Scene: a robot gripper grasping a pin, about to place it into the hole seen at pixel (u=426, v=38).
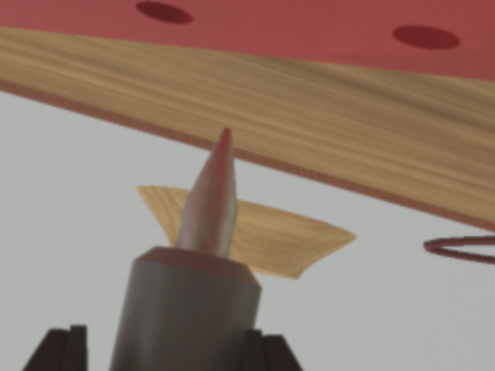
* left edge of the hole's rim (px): (392, 31)
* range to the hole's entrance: 8.4 cm
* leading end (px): (227, 128)
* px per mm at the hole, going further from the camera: 3.9

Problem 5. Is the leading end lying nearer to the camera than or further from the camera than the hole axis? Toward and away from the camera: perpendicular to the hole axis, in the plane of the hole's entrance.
further

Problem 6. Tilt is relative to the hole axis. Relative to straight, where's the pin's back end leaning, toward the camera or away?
It's leaning toward the camera.

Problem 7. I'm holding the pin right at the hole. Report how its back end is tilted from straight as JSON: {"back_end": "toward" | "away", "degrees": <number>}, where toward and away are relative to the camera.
{"back_end": "toward", "degrees": 2}

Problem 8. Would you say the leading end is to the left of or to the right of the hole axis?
left

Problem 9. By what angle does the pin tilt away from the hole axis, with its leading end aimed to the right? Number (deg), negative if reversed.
-1
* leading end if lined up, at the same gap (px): (404, 136)
